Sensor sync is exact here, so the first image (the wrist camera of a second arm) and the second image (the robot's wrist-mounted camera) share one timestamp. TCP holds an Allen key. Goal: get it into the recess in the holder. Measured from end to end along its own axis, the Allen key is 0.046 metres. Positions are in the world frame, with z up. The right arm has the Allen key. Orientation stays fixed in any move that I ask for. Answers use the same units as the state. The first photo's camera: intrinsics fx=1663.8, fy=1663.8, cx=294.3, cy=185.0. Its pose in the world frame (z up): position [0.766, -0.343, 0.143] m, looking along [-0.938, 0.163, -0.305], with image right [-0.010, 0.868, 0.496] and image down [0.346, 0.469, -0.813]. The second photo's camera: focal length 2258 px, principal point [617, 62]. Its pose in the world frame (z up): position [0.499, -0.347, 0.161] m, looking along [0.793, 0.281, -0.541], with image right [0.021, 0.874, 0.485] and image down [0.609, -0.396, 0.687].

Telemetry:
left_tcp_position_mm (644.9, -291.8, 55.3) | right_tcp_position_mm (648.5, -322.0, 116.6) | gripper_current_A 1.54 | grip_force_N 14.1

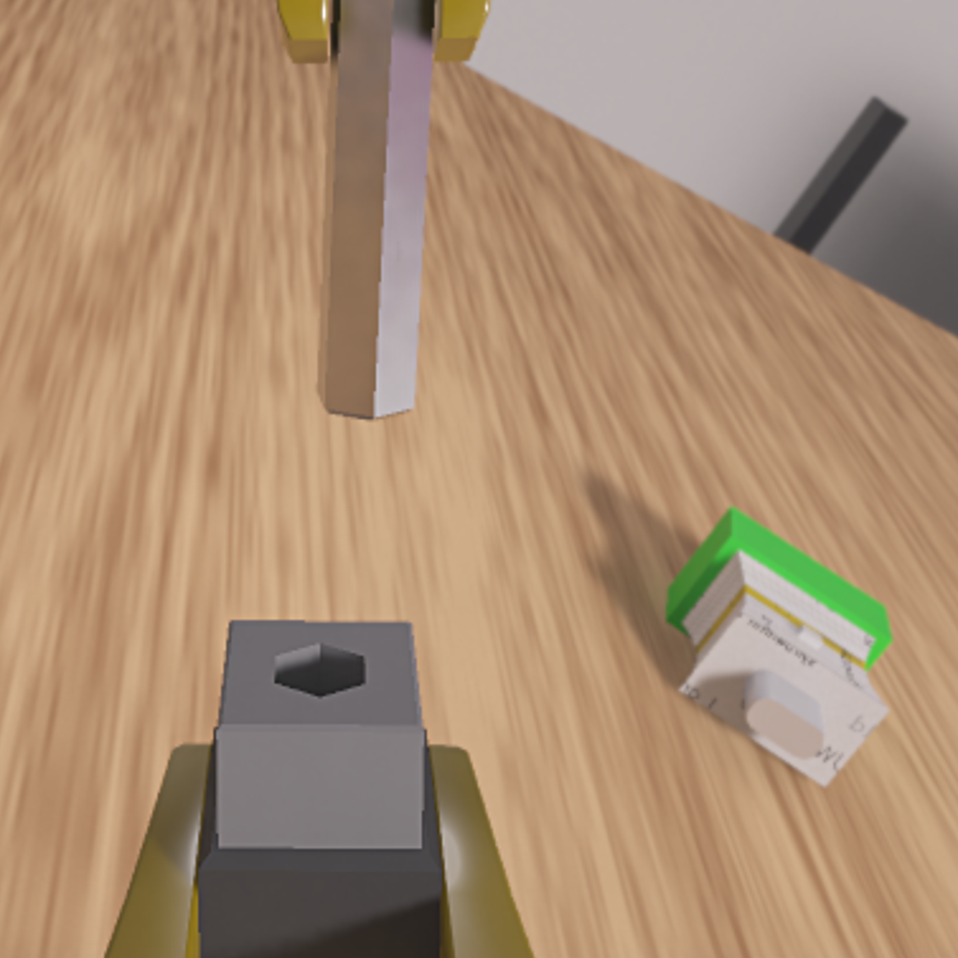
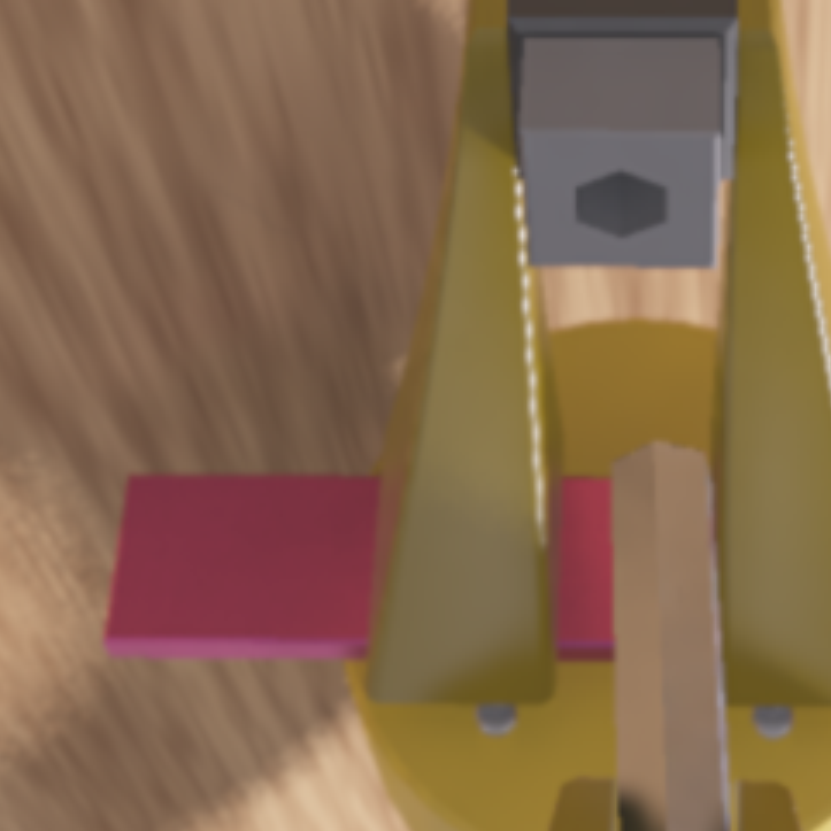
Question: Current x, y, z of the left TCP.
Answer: (644.9, -291.8, 55.3)

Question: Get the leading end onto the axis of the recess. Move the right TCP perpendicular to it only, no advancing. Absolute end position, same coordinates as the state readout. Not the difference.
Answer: (646.3, -324.8, 114.7)
